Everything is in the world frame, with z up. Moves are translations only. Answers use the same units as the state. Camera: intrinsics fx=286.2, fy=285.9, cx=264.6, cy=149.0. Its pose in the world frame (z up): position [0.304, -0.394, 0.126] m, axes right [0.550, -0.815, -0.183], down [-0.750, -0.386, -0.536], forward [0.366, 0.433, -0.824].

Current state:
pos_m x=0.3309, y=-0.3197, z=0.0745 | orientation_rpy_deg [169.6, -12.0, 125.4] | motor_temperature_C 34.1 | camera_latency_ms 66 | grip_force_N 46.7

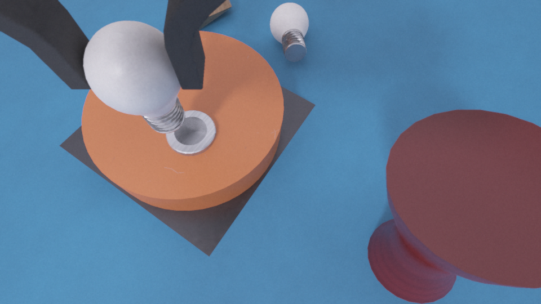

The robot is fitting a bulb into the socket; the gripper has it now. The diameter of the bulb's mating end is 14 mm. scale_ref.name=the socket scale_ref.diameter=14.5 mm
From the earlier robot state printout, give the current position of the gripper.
x=0.3309, y=-0.3197, z=0.0745

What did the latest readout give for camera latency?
66 ms

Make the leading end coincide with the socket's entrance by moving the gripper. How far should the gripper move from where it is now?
x=0.0064, y=0.0037, z=-0.0184
